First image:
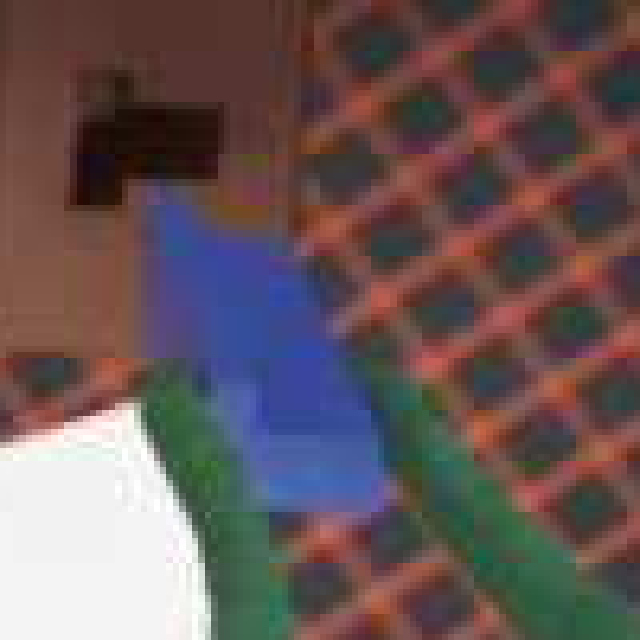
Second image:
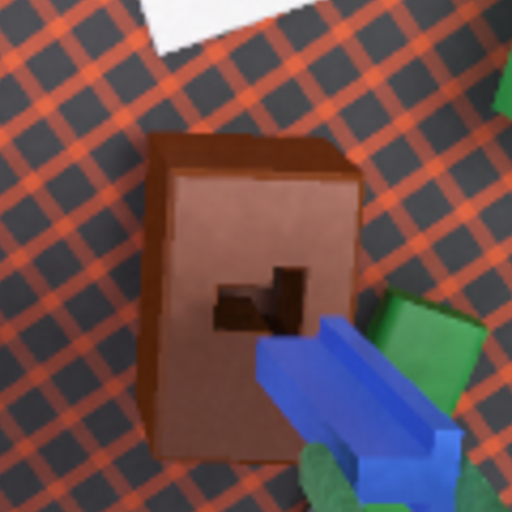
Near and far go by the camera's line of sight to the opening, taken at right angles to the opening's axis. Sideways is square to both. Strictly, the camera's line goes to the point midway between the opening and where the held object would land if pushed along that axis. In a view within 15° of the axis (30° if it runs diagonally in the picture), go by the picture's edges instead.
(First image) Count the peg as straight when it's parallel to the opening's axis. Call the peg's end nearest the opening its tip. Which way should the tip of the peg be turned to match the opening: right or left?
Left
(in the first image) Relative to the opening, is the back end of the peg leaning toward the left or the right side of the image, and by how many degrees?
Toward the left side, 5.9 degrees
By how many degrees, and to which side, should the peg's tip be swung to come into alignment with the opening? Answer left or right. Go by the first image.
5.9 degrees, left
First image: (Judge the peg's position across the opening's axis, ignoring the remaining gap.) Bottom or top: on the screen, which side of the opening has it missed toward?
bottom
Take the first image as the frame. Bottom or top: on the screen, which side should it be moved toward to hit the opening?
top
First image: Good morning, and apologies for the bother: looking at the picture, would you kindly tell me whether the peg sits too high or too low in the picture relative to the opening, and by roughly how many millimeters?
Too low, by 2 mm
